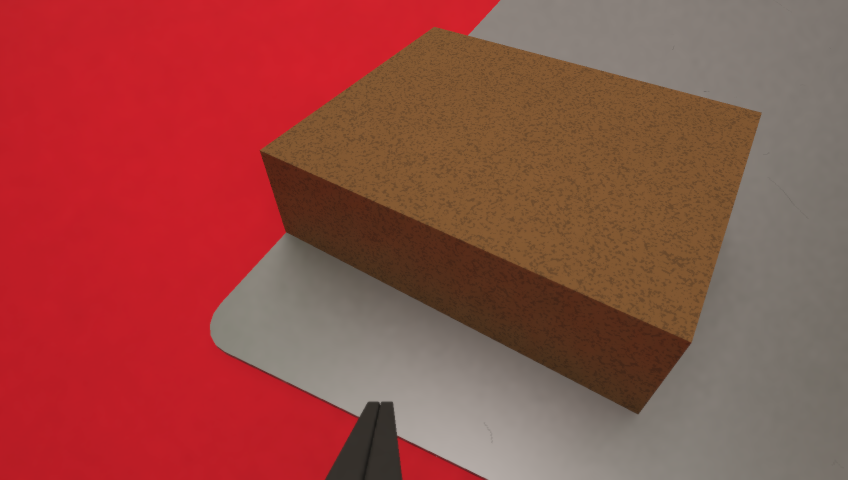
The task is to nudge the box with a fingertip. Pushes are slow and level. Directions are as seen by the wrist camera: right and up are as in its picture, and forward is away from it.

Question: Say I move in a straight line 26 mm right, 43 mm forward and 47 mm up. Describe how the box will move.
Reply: It slides along with almost no turn.
